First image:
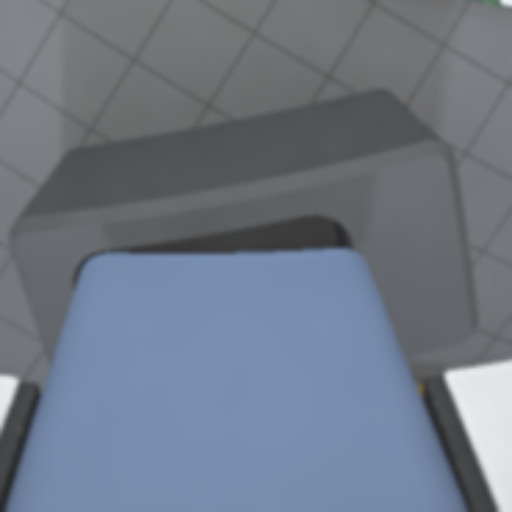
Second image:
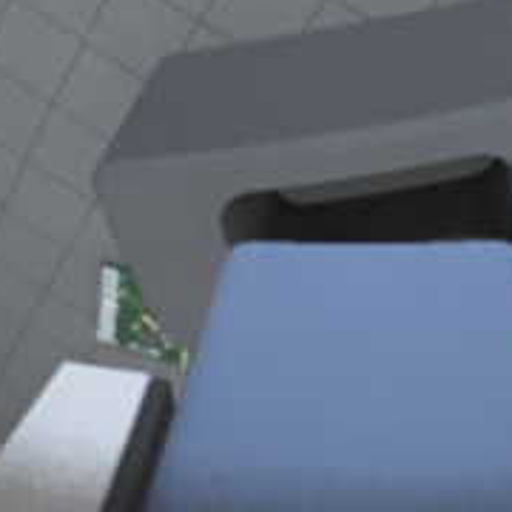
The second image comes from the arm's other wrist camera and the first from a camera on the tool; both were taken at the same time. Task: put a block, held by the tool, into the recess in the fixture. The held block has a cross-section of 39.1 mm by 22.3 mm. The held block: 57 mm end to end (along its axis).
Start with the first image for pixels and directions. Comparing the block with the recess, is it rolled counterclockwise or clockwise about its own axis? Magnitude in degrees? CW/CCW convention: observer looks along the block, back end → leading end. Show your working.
Across its leading end, its midline runs from (88, 316) to (363, 310)
Matched to the recess, that would run from (93, 335) to (362, 290)
So it's rolled about 11° clockwise
So: clockwise, 11°
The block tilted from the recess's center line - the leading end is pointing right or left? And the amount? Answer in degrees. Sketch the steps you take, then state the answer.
Leading end at (226, 318)
30 mm back along its center line: (232, 469)
If it were straight, that would be at (226, 453)
The difference has a component of 5.4 px right
At about 9.8 px/mm, that's 5.4 / 9.8 = 0.6 mm
Its back end leans asin(0.6 / 30) = 1° that way, so its leading end points left
So: left, 1°
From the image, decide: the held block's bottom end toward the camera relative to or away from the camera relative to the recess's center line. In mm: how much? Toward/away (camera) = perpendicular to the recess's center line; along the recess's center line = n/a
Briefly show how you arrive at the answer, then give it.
The first image: leading end at (226, 318), recess at (221, 308)
The second image: leading end at (374, 307), recess at (378, 246)
Let g be the gap along the axis, d the offset away from the first image's camera, and s the offset to the right in the first image
s ≈ 0.7 mm
In the first image it looks 1.4 mm out along the axis: 0.5 g + 0.87 d - 0.01 s = 1.4
In the second image it looks 8.6 mm out along the axis: 0.64 g - 0.77 d - 0.03 s = 8.6
Solving: g = 9.1 mm, d = -3.6 mm
So: toward, 3.6 mm
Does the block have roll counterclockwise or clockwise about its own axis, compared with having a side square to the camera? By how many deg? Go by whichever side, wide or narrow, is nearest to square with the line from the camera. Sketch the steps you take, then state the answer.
Across its leading end, its midline runs from (88, 316) to (363, 310)
Square to the camera, that would run from (88, 316) to (363, 309)
So it's rolled about 0°
So: 0°
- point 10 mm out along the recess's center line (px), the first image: (220, 341)
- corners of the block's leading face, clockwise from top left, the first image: (81, 253), (366, 247), (359, 366), (95, 371)
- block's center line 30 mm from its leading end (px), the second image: (372, 475)
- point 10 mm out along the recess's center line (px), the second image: (380, 292)
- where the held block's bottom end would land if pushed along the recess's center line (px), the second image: (373, 265)
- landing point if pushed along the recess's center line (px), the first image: (226, 288)
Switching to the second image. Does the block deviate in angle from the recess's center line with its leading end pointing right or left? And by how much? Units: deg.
right, 1°
